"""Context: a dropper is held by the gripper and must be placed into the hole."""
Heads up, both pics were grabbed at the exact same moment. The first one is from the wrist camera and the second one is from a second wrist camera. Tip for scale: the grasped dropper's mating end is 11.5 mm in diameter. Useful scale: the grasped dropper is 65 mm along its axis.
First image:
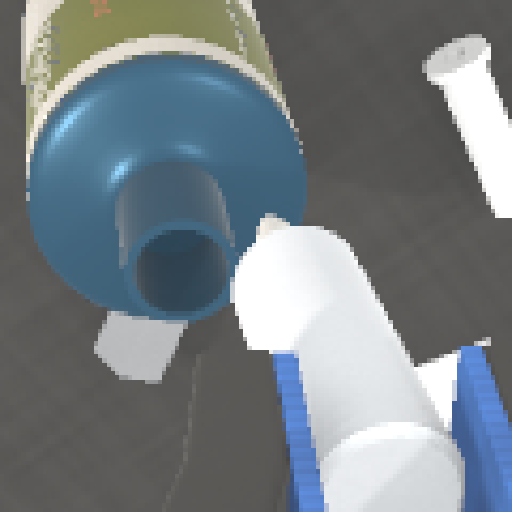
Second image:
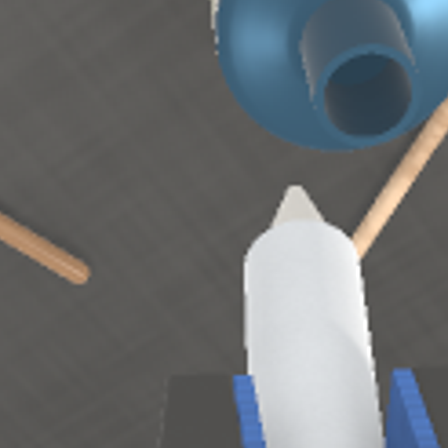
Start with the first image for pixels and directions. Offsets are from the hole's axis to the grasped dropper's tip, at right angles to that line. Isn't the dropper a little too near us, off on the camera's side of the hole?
Yes
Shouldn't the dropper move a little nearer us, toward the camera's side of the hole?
No
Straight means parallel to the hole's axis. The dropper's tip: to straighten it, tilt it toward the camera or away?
Toward, by 3°.
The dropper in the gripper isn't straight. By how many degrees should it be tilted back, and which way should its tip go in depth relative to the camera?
3°, tip toward the camera
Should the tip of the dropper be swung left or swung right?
It should be swung right.
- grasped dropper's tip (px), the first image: (269, 223)
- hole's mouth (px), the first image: (181, 272)
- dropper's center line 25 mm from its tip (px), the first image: (307, 310)
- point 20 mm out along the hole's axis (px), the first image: (195, 349)
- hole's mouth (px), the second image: (367, 96)
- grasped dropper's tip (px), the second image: (295, 192)
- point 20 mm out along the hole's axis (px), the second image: (388, 163)
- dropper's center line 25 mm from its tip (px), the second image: (304, 297)
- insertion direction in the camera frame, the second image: [-0.03, -0.64, 0.77]
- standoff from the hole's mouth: 8 mm
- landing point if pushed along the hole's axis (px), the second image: (289, 165)
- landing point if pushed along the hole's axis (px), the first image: (261, 195)
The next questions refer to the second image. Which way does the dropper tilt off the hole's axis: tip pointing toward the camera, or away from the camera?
toward
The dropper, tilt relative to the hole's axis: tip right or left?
right
